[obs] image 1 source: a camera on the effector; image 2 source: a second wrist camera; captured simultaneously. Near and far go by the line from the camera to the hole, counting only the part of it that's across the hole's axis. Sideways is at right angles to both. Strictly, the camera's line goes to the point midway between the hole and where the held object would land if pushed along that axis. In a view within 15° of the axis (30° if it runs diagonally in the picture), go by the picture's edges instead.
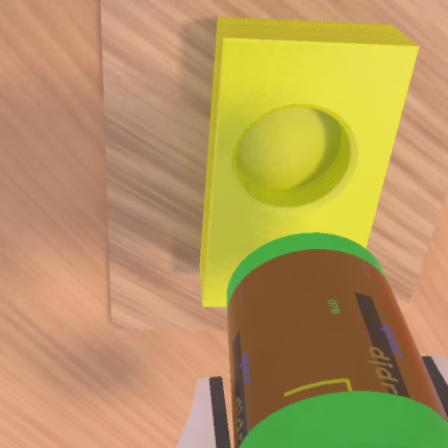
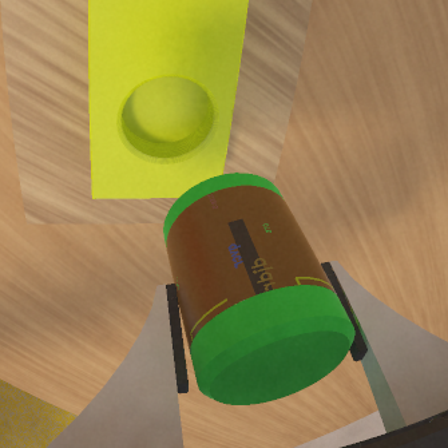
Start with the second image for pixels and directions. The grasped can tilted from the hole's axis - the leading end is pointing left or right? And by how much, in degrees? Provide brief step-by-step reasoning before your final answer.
Leading end at (223, 218)
30 mm back along its center line: (256, 305)
If it were straight, that would be at (251, 306)
The difference has a component of 5.5 px right
At about 4.47 px/mm, that's 5.5 / 4.47 = 1.2 mm
Its rear end leans asin(1.2 / 30) = 2° that way, so its leading end points left
Answer: 2° left
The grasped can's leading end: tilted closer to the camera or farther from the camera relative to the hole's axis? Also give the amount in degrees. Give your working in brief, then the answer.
If it were straight, the grasped can would be seen about 45° from end-on
It's seen about 46° from end-on
Its rear end leans 46 - 45 = 1° farther from the camera, so its leading end points closer to the camera
Answer: 1° closer
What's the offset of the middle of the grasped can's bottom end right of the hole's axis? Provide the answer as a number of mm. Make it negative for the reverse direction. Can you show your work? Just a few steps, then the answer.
Leading end at (223, 218), hole at (168, 121)
Gap along the axis ≈ 54.7 mm
Pushed straight in, it lands at (190, 119)
Its miss has a component of 21.9 px right
Scale that way ≈ 2.68 px/mm
Offset = 21.9 / 2.68 = 8.2 mm
Answer: 8.2
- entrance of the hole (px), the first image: (294, 162)
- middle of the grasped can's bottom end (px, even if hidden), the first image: (304, 289)
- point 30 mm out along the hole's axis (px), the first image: (316, 220)
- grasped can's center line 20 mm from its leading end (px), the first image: (321, 365)
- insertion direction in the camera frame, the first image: [-0.04, -0.50, 0.87]
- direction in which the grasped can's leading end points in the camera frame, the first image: [0.01, -0.50, 0.87]
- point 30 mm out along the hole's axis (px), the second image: (180, 169)
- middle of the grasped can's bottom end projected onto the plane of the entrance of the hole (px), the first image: (266, 164)
